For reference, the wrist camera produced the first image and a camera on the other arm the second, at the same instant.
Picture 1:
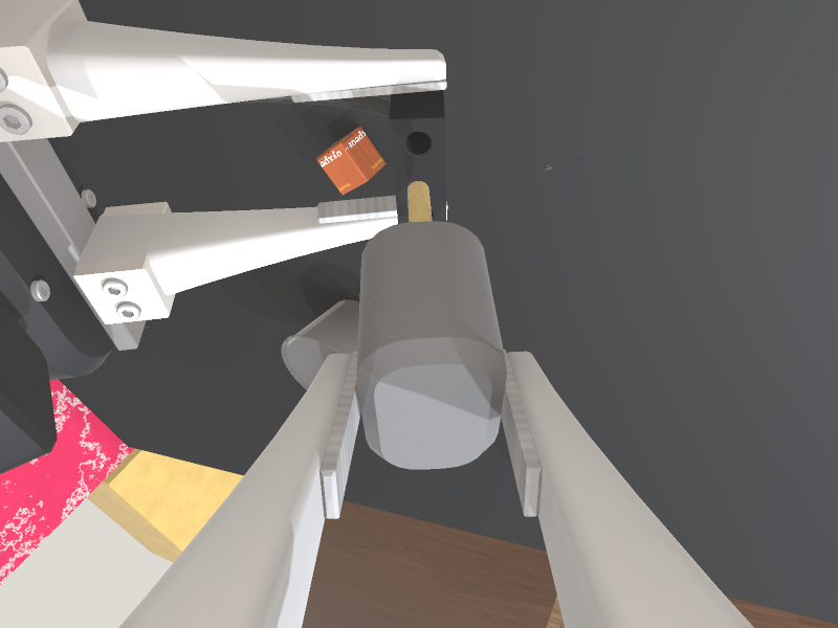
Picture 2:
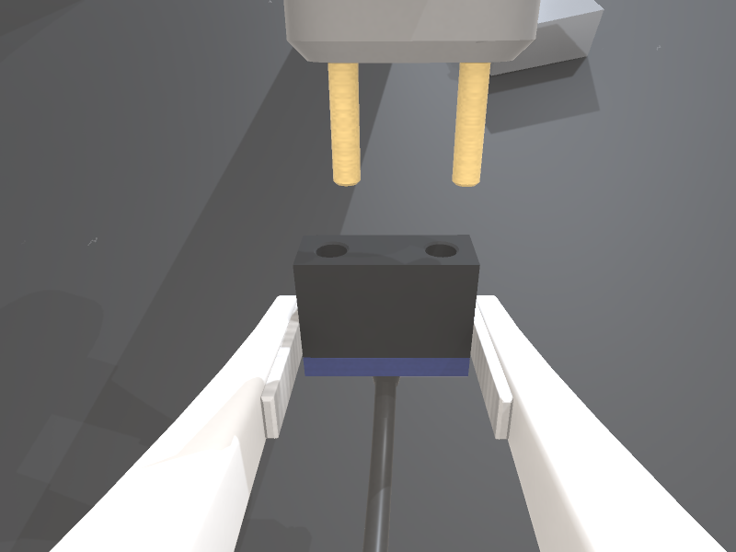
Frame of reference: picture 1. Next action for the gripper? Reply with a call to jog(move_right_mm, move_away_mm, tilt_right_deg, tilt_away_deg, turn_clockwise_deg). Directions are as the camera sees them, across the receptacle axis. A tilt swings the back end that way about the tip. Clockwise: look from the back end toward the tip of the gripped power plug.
jog(0.2, -3.2, -3, 0, -1)
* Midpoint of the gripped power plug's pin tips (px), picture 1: (419, 226)
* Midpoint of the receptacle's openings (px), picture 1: (420, 182)
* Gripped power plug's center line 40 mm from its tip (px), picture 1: (429, 374)
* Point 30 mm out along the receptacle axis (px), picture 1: (419, 271)
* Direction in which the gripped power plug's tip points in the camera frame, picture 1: [-0.06, -0.72, 0.69]
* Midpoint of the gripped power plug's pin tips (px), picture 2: (406, 183)
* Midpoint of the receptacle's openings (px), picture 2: (386, 249)
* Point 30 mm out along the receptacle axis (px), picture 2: (385, 60)
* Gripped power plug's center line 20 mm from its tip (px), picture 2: (409, 45)
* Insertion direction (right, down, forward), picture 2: [0.01, 0.87, 0.50]
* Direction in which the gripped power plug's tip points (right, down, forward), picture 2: [0.01, 0.89, 0.46]
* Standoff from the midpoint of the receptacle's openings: 12 mm
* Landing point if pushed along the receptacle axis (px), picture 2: (404, 249)
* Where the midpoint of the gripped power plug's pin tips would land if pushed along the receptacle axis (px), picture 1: (419, 195)
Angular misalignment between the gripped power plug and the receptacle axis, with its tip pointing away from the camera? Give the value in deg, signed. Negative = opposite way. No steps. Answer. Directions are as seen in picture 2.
-3
